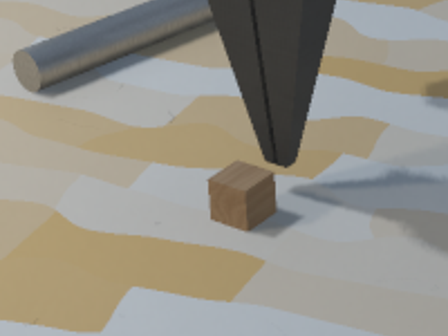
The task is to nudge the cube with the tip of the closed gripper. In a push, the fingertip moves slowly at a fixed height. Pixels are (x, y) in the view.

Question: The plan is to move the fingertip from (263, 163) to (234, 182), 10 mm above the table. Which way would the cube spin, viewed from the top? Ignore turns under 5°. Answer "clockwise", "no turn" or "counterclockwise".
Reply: counterclockwise
